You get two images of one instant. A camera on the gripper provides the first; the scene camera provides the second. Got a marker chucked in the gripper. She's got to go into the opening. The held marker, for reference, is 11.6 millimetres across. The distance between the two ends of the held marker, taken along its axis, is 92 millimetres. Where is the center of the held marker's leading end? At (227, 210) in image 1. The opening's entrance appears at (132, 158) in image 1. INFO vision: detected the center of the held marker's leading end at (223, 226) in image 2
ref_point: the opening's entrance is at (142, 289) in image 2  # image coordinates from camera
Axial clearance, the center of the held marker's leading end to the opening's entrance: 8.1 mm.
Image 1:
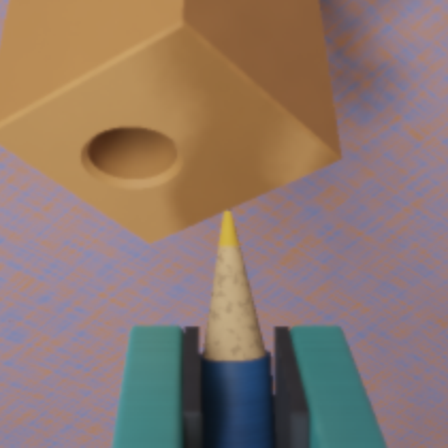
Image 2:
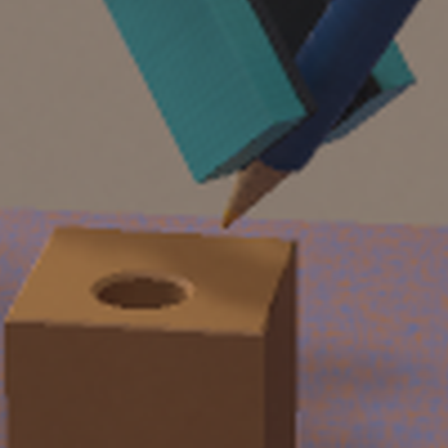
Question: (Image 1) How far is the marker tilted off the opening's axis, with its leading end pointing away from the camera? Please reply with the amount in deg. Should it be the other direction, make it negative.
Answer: -35
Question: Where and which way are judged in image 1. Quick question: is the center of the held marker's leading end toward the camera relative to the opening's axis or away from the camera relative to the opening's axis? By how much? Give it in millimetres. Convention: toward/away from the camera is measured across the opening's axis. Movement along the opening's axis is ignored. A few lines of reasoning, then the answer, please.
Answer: Image 1: leading end at (227, 210), opening at (132, 158)
Image 2: leading end at (223, 226), opening at (142, 289)
Let g be the gap along the axis, d the offset away from image 1's camera, and s the offset to the right in image 1
s ≈ 15.8 mm
In image 1 it looks 7.5 mm out along the axis: 0.81 g + 0.58 d - 0.04 s = 7.5
In image 2 it looks 10.7 mm out along the axis: 0.92 g - 0.29 d + 0.25 s = 10.7
Solving: g = 8.2 mm, d = 2.6 mm
Answer: Away, 2.6 mm
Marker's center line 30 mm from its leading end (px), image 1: (236, 413)
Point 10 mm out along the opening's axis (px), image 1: (129, 211)
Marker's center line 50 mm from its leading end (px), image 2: (352, 35)
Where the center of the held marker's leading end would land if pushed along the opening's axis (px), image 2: (223, 270)
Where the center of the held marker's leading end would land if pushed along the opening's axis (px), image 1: (226, 168)
